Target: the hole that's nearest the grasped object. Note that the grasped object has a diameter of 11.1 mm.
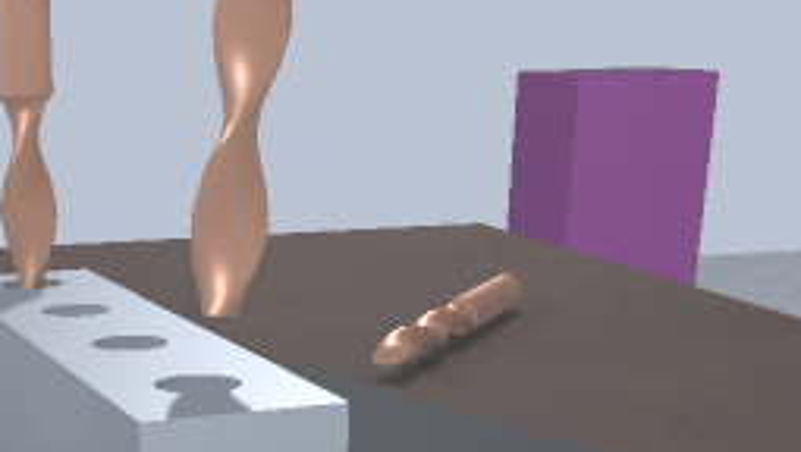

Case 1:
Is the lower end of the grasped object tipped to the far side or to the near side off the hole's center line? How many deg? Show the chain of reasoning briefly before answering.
If it were straight, the grasped object would be seen about 80° from end-on
It's seen about 91° from end-on
Its tail end leans 91 - 80 = 11° to the far side, so its lower end points to the near side
=> 11° to the near side
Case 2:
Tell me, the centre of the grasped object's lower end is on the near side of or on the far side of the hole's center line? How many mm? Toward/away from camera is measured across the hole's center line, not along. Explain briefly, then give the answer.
Lower end at [219, 317], hole at [197, 383]
Gap along the axis ≈ 8.0 mm
Pushed straight in, it lands at [218, 372]
Its miss has a component of 11.4 px to the far side
Scale that way ≈ 1.5 px/mm
Offset = 11.4 / 1.5 = 7.6 mm
=> 7.6 mm to the far side
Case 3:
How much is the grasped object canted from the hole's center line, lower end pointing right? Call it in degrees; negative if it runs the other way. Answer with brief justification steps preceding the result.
Lower end at [219, 317]
30 mm back along its center line: [243, 99]
If it were straight, that would be at [219, 96]
The difference has a component of 24.6 px right
At about 7.23 px/mm, that's 24.6 / 7.23 = 3.4 mm
Its tail end leans asin(3.4 / 30) = 7° that way, so its lower end points left
=> -7
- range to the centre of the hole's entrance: 22.8 cm
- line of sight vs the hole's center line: 78°
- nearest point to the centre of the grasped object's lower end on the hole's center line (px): [197, 327]
